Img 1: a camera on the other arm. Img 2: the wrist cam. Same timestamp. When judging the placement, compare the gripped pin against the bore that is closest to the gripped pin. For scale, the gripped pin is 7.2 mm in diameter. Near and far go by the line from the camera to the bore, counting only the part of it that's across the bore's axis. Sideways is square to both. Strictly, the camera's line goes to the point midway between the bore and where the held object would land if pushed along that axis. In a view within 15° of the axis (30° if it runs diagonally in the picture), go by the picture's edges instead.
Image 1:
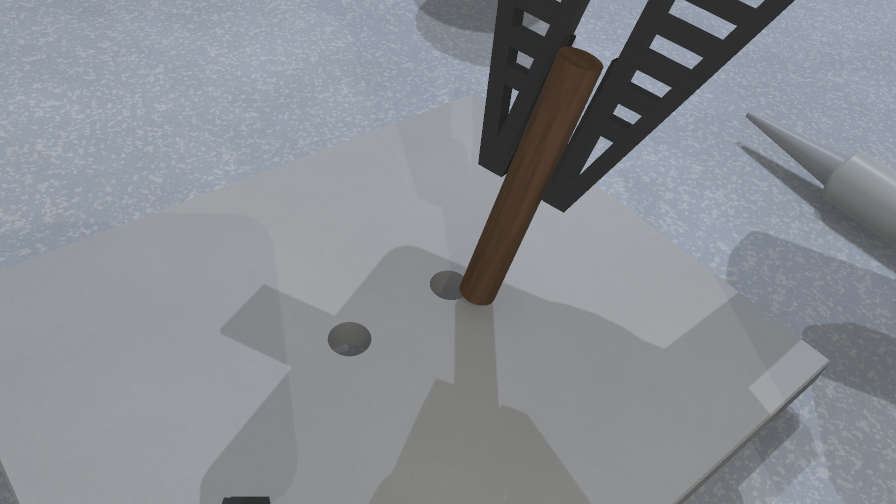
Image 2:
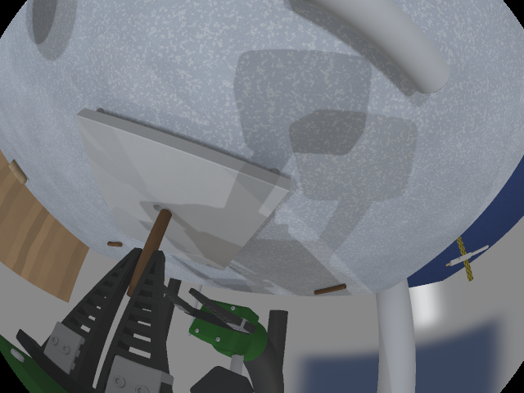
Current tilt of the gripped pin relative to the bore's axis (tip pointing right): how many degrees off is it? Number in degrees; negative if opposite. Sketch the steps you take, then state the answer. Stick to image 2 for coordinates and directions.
Tip at (166, 213)
30 mm back along its center line: (147, 258)
If it were straight, that would be at (145, 261)
The difference has a component of 0.1 px right
At about 2.02 px/mm, that's 0.1 / 2.02 = 0.0 mm
Its tail end leans asin(0.0 / 30) = 0° that way
=> 0

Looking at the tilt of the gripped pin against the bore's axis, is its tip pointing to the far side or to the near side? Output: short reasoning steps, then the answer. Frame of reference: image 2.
If it were straight, the gripped pin would be seen about 64° from end-on
It's seen about 53° from end-on
Its tail end leans 64 - 53 = 11° to the near side, so its tip points to the far side
=> far side
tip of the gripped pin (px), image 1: (477, 291)
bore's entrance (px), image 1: (449, 285)
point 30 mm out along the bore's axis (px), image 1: (469, 165)
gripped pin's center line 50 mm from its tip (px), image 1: (579, 61)
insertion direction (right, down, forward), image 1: [-0.11, 0.70, 0.70]
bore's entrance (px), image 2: (159, 208)
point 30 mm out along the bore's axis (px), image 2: (138, 254)
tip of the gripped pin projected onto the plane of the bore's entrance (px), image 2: (167, 210)
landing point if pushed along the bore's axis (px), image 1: (475, 298)

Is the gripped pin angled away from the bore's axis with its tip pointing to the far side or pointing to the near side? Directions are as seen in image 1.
near side
